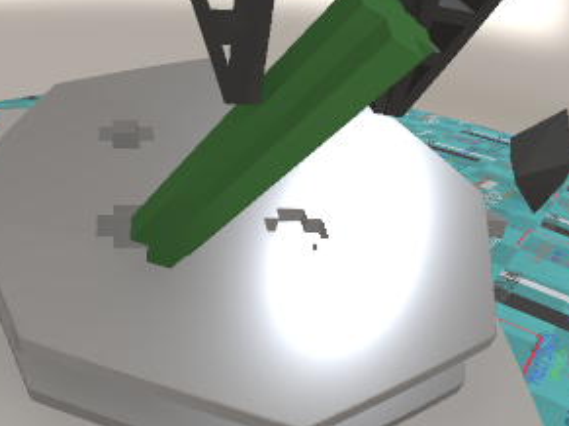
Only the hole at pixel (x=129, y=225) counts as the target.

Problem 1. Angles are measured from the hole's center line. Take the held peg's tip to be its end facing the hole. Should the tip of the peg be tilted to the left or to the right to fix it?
The tip should be tilted to the right.
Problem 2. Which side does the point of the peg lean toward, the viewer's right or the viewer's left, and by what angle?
The viewer's left, 25°
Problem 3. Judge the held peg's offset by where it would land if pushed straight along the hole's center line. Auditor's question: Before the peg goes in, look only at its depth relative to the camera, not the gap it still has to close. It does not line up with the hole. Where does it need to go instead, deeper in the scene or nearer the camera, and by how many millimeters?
Deeper in the scene, 15.9 mm
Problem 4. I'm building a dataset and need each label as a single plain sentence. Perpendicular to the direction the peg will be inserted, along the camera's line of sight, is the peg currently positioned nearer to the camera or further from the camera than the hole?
It is positioned nearer to the camera.
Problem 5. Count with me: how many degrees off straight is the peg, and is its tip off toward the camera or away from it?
17 degrees, away from the camera.
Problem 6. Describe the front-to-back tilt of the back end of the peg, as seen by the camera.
Leaning toward the camera
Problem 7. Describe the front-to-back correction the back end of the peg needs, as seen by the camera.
Leaning away from the camera
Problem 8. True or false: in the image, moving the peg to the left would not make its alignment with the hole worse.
True
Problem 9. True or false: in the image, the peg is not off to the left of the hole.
True
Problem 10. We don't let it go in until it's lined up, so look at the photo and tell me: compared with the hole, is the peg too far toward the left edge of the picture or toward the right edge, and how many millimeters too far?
Toward the right edge, 8.5 mm
